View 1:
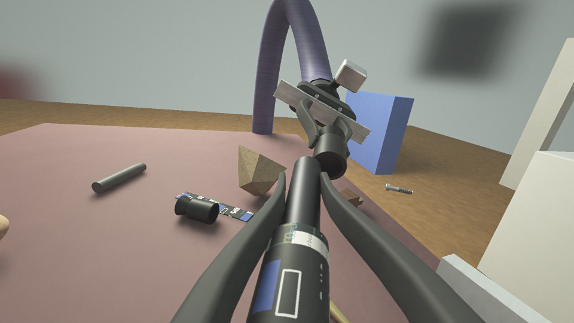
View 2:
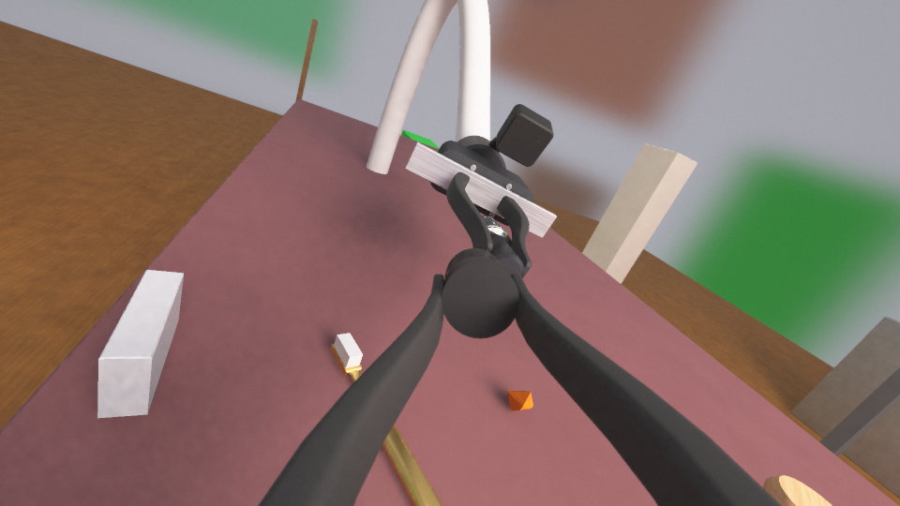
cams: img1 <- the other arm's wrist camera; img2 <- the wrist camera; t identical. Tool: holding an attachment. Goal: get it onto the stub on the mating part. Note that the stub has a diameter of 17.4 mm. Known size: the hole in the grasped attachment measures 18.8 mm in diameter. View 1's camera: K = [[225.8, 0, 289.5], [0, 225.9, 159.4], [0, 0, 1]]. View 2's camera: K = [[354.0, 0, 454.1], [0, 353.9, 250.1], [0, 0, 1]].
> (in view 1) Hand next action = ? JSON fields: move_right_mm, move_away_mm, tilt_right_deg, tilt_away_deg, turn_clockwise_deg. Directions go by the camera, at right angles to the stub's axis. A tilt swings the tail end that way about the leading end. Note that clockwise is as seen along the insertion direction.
{"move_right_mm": -14.0, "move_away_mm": -6.2, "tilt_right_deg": -3, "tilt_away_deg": 5, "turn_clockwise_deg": 0}
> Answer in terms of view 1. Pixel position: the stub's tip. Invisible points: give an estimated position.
[307, 166]
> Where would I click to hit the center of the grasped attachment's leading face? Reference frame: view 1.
[328, 166]
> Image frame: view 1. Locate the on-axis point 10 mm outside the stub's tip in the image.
[308, 159]
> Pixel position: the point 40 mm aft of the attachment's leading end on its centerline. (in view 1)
[330, 139]
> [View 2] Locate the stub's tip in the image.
[506, 272]
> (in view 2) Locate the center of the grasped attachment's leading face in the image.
[474, 276]
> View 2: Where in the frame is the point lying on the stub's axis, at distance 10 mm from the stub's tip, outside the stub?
[509, 278]
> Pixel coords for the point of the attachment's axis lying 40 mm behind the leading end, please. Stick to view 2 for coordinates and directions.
[480, 299]
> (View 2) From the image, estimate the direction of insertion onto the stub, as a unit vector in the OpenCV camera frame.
[0.01, -0.20, 0.98]
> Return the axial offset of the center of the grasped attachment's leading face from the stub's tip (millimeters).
12 mm
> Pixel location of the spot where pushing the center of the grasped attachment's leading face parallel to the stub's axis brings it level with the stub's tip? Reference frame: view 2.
[473, 269]
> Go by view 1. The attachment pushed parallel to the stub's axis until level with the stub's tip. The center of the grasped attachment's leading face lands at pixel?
[329, 175]
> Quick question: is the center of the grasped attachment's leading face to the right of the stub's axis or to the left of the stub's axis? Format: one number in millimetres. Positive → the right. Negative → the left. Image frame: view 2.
-14
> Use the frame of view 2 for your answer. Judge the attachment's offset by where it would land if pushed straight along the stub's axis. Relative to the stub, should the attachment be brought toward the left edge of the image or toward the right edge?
It should be brought toward the right edge.
